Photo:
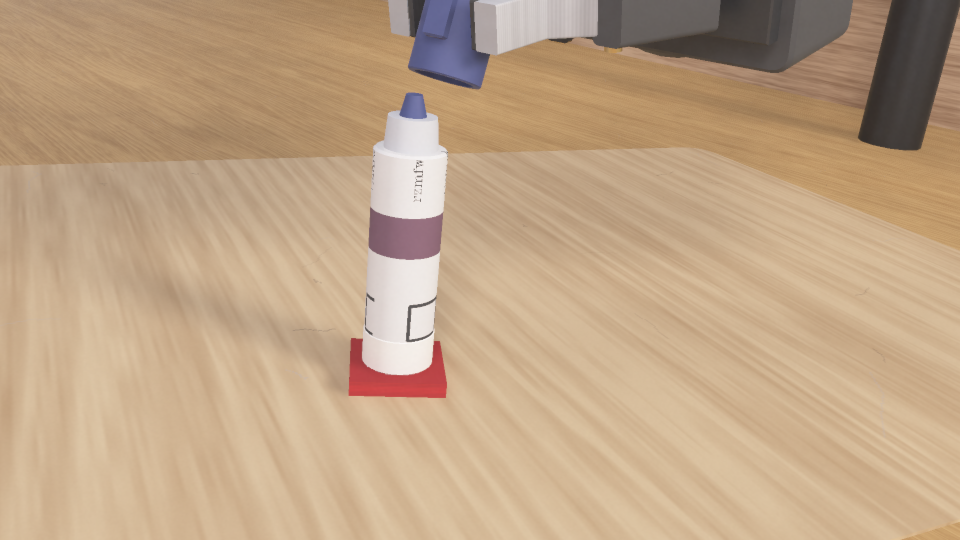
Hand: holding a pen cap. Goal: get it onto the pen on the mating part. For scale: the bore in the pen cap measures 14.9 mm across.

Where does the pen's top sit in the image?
(414, 94)
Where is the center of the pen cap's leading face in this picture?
(444, 78)
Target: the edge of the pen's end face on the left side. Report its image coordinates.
(406, 93)
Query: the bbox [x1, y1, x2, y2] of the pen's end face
[406, 92, 422, 95]
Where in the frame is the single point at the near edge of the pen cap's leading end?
(446, 75)
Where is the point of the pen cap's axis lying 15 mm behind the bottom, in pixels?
(460, 18)
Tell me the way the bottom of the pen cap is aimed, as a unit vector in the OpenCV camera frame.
[-0.27, 0.96, 0.11]
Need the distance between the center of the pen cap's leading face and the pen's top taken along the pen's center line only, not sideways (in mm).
3.1 mm
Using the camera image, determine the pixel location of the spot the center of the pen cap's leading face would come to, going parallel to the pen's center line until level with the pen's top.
(443, 91)
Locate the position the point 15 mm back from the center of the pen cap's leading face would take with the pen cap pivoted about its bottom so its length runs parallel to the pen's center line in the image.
(448, 15)
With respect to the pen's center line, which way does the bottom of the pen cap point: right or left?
left
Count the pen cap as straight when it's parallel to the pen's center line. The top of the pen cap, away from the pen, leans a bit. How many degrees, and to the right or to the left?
11° to the right
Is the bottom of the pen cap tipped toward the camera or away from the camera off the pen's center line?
toward
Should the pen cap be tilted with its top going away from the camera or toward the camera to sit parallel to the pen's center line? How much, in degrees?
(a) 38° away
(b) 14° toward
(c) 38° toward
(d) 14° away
b
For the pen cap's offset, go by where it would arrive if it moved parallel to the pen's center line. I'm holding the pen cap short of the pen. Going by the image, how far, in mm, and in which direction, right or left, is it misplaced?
6.8 mm, right
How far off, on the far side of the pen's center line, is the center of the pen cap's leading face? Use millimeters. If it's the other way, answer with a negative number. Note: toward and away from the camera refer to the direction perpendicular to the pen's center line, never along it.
6.8
